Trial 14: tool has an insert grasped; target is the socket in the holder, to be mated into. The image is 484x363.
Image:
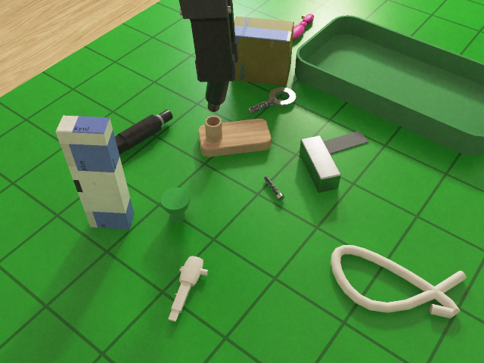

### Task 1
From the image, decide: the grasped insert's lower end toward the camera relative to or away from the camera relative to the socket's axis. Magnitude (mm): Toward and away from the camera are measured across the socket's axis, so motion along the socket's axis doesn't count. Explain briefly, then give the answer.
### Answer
Tip at (213, 106), socket at (213, 121)
Gap along the axis ≈ 14.0 mm
Pushed straight in, it lands at (214, 119)
Its miss has a component of 1.3 px away from the camera
Scale that way ≈ 0.8 px/mm
Offset = 1.3 / 0.8 = 1.6 mm
Answer: away, 1.6 mm

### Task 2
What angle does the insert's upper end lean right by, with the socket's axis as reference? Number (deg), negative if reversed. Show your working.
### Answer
Tip at (213, 106)
30 mm back along its center line: (217, 86)
If it were straight, that would be at (211, 77)
The difference has a component of 5.0 px right
At about 1.3 px/mm, that's 5.0 / 1.3 = 3.8 mm
Its upper end leans asin(3.8 / 30) = 7° that way, so its tip points left
Answer: 7

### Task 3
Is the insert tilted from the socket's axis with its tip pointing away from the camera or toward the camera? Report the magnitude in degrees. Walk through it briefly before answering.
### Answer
If it were straight, the insert would be seen about 50° from end-on
It's seen about 32° from end-on
Its upper end leans 50 - 32 = 18° toward the camera, so its tip points away from the camera
Answer: away, 18 degrees
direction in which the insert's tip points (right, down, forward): [-0.15, 0.39, 0.91]
